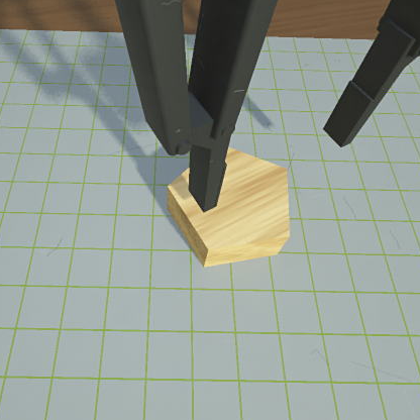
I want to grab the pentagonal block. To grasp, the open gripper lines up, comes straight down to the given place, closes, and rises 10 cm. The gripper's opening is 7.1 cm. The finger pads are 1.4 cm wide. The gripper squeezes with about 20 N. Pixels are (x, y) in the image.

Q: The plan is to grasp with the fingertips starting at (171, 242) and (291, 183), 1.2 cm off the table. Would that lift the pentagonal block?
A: Yes.
